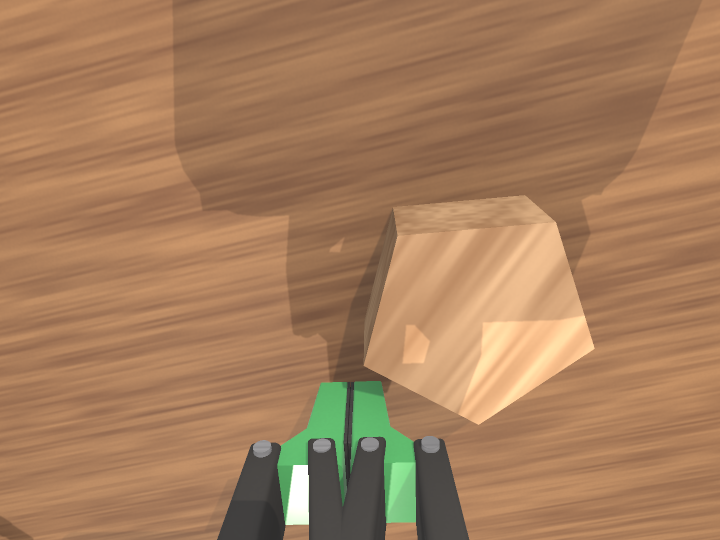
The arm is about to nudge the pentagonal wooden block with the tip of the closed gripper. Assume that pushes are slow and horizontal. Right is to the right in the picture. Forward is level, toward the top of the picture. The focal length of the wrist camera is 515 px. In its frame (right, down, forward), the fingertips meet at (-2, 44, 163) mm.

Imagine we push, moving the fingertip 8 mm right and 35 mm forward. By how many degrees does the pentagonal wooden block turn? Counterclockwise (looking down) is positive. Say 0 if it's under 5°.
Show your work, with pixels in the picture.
The push goes from (352, 408) to (378, 307).
In the picture, it goes mostly up.
The center of mass is at (468, 302). Projected to the push's height, it's at (466, 297).
The push's line passes left of the center of mass.
Pushing up, left of the center of mass, turns it clockwise.
Answer: -30
